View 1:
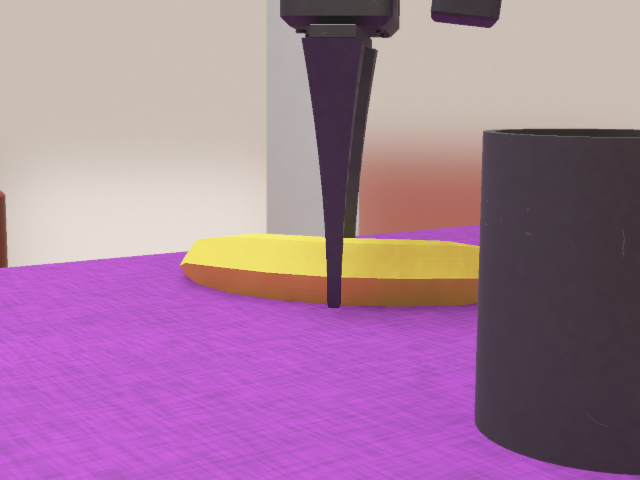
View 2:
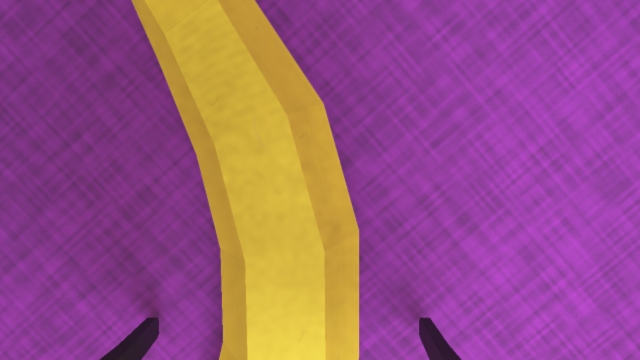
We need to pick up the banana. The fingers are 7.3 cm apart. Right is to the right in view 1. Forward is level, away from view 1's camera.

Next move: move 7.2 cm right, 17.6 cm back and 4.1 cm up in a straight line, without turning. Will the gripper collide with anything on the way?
Yes
